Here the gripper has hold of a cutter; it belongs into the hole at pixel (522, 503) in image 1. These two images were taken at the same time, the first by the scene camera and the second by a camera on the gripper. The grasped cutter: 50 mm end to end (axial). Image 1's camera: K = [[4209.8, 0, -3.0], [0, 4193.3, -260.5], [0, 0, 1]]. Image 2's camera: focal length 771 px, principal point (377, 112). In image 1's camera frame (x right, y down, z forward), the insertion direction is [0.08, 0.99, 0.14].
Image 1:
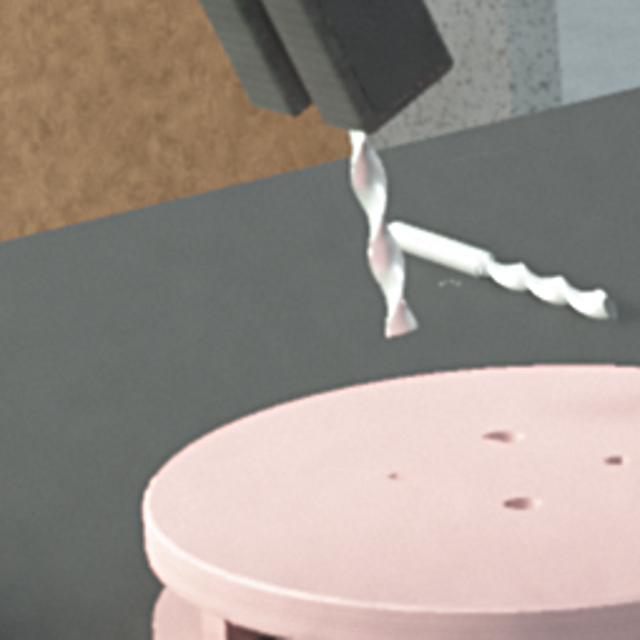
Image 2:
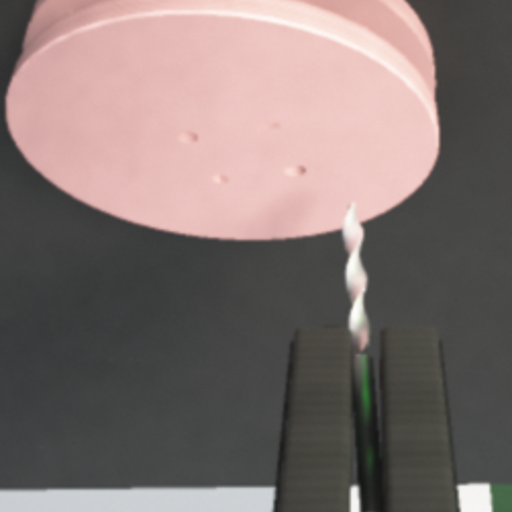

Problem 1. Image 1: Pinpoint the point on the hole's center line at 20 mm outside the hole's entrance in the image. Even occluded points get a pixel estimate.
(508, 306)

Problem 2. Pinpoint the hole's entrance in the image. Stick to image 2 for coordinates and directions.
(187, 137)

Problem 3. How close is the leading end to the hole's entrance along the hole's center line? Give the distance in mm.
10.1 mm

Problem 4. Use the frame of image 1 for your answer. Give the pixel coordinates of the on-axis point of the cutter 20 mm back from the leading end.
(362, 148)

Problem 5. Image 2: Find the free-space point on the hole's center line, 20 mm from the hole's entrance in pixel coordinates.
(171, 243)

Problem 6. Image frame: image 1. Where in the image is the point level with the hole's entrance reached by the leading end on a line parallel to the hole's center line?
(409, 423)

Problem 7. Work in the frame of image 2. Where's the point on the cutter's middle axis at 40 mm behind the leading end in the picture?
(367, 444)

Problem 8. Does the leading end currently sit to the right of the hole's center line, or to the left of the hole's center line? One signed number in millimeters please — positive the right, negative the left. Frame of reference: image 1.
-10.8

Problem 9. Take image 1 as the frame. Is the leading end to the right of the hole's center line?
No

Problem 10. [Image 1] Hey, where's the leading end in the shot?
(402, 330)

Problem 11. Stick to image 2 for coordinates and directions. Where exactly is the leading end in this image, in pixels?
(351, 208)

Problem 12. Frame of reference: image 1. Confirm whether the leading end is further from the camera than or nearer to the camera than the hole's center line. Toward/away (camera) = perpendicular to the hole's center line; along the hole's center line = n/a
Further

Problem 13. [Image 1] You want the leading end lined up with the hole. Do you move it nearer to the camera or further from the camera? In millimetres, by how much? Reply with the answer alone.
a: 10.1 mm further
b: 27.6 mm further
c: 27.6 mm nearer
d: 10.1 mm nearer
c

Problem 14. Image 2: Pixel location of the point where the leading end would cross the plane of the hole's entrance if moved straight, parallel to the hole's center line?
(351, 159)

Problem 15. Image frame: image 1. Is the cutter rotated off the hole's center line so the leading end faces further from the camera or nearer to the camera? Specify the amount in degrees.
Further, 1 degree
